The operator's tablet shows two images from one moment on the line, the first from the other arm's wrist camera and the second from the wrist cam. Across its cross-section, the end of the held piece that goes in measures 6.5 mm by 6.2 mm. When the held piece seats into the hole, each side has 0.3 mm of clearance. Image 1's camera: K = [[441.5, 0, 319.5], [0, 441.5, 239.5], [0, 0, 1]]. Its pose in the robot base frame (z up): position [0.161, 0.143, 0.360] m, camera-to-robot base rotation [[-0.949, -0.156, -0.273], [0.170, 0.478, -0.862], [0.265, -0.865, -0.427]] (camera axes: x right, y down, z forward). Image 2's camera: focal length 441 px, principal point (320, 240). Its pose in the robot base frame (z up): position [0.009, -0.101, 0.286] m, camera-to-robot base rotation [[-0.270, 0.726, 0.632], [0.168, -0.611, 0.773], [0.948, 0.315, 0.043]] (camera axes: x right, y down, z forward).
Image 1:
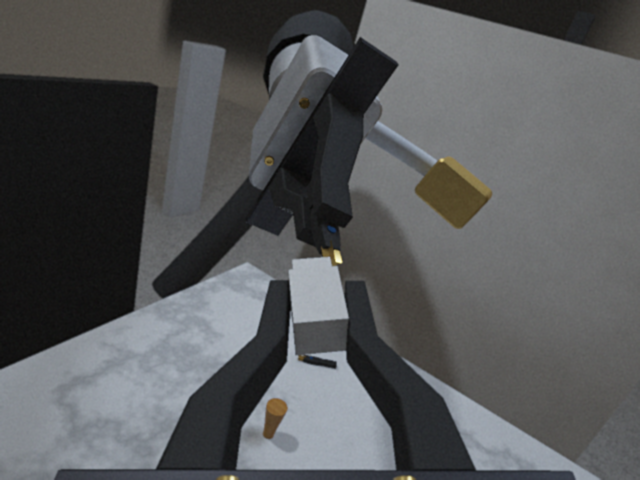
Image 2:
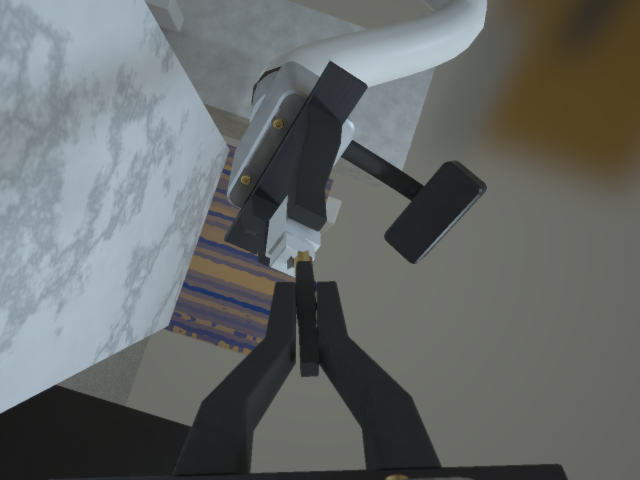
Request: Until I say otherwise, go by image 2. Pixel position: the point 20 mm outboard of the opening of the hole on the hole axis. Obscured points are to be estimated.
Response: (289, 305)
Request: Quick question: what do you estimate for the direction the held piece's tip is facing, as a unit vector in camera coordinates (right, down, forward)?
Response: [-0.07, -0.69, 0.72]
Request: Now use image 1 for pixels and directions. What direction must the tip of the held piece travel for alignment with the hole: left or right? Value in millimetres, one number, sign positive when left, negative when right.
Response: +8
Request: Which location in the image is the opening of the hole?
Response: (311, 270)
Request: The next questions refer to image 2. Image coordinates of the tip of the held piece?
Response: (303, 255)
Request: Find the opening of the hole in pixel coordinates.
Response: (291, 263)
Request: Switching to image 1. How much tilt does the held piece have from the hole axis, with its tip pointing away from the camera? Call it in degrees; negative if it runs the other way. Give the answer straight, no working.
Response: +4
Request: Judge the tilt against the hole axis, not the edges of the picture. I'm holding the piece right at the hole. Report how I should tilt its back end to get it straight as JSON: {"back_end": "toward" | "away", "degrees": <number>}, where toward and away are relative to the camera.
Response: {"back_end": "away", "degrees": 4}
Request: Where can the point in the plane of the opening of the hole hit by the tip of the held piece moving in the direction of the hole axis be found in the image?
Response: (332, 268)
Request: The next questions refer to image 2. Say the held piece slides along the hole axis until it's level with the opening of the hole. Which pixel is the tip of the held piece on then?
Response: (303, 250)
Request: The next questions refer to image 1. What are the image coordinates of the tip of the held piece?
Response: (331, 263)
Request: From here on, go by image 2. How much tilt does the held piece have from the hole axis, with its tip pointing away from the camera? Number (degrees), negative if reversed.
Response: -2
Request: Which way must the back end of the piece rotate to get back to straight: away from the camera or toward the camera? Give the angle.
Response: Toward the camera, 2°
